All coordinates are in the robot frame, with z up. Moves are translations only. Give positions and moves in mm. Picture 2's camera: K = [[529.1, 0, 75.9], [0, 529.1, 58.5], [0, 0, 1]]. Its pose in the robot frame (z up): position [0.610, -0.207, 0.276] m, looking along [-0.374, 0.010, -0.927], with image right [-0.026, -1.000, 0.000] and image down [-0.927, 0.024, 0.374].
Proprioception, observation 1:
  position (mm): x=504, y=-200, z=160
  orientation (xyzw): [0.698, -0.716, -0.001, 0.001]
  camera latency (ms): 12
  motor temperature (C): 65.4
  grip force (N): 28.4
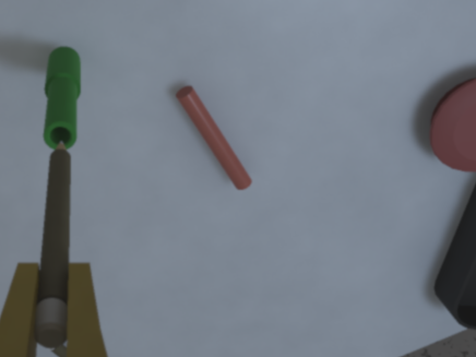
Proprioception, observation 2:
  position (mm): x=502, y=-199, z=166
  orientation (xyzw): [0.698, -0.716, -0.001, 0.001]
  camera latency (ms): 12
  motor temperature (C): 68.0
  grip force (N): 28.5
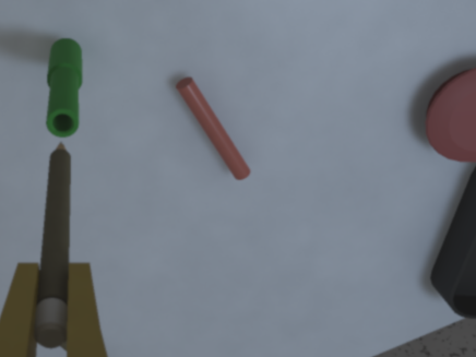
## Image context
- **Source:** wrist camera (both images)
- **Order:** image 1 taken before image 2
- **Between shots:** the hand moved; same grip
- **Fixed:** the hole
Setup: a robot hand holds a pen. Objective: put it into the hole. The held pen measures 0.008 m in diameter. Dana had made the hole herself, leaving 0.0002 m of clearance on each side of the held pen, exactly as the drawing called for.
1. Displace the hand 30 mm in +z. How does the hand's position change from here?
x=0, y=0, z=30
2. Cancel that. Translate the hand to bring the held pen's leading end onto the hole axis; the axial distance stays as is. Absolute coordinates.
x=503, y=-199, z=166
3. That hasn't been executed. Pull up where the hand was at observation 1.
x=504, y=-200, z=160
